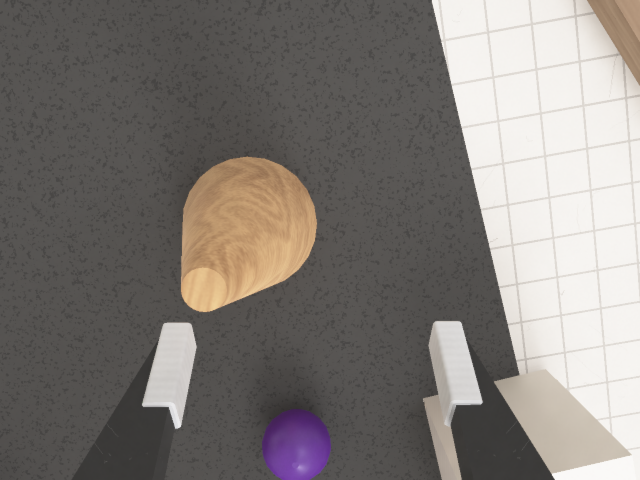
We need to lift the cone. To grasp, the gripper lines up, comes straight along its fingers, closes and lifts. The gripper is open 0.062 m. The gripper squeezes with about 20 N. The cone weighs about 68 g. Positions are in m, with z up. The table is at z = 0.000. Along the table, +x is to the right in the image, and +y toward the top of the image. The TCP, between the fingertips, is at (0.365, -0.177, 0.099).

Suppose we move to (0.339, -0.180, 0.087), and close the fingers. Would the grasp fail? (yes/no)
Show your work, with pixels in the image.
Open fingertips: (114, 328) and (331, 327)
Their height above the table: 0.087 m
Way in: clear.
Between the pads: nothing. They close 0.005 m to the side of it.
Answer: yes

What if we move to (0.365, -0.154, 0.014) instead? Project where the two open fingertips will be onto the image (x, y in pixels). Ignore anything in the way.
(236, 206) and (388, 206)

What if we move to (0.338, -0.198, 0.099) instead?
(95, 408) and (326, 407)
